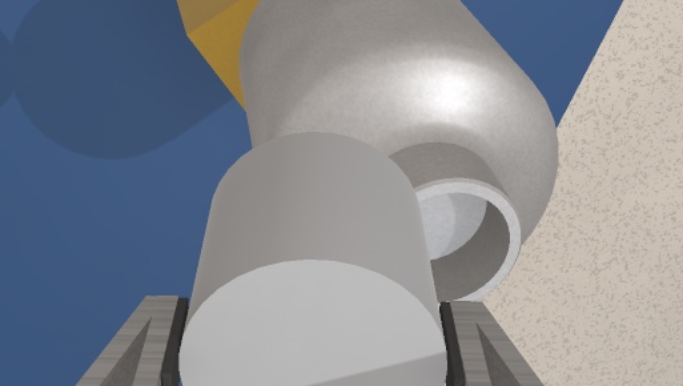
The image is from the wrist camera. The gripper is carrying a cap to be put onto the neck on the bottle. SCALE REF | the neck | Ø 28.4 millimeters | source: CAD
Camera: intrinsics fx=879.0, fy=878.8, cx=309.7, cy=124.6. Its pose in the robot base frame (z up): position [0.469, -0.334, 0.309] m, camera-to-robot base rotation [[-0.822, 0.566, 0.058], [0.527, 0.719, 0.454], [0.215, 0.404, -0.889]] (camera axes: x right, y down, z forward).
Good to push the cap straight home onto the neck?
No. Tilt the cap's back end 8° right and 3° to the far side, pivoting on its leading end. Shift the cap 18 mm right and 22 mm to the far side. Then guide it straight on.

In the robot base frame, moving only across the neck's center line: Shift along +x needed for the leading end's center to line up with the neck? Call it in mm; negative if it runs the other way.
-13

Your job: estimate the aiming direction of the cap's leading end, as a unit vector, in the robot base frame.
[-0.21, 0.09, -0.97]

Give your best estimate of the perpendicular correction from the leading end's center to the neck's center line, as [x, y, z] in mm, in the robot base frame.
[-13.1, 25.6, 1.1]
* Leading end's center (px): (315, 224)
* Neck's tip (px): (445, 249)
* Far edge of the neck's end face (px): (464, 305)
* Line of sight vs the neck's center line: 39°
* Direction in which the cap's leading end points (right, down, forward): [0.01, -0.45, 0.89]
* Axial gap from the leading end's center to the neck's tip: 11 mm
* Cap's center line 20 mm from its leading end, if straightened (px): (337, 308)
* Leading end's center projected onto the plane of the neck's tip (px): (305, 188)
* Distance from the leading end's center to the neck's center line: 29 mm
